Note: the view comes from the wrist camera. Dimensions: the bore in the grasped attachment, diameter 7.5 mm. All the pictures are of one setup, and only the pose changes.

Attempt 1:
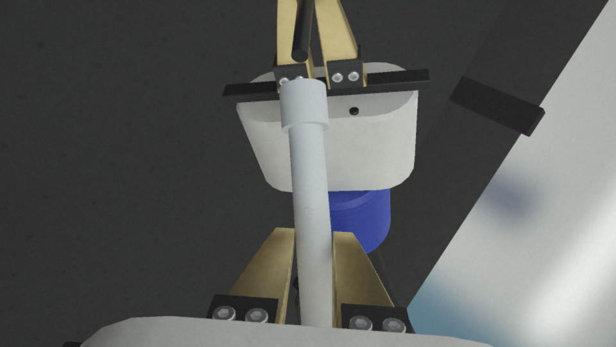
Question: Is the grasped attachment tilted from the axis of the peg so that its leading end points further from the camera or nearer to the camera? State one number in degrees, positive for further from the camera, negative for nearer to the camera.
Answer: -20

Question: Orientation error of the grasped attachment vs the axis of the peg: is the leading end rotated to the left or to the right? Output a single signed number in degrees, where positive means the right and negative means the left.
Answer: -10

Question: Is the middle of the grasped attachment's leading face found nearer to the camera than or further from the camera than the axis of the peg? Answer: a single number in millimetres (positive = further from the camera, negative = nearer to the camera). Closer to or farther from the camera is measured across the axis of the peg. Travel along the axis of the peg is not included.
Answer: 0.8

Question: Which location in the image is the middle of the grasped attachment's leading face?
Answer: (302, 87)

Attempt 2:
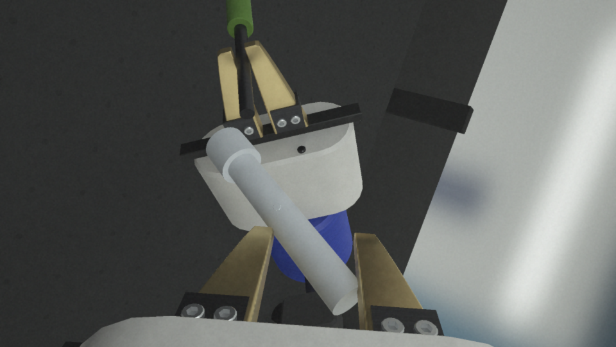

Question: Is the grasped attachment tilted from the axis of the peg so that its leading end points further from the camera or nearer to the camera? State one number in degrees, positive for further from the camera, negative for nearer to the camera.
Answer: 12

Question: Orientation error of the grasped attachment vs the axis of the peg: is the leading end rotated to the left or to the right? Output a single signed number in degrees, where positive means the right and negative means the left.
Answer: -25

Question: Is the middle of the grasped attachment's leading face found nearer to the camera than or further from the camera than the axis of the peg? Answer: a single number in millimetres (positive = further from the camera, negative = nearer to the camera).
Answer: 1.6

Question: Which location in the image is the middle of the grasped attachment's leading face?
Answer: (224, 144)

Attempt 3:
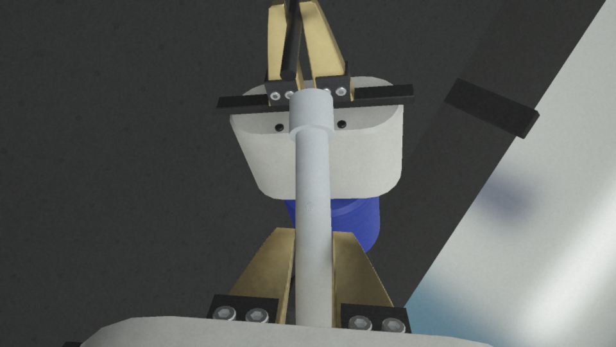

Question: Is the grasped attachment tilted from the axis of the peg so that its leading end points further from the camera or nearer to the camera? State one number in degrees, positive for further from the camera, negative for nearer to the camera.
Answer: -8

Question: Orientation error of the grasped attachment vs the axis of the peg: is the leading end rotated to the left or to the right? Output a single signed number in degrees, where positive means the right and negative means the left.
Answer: -5

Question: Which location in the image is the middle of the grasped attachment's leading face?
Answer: (311, 100)
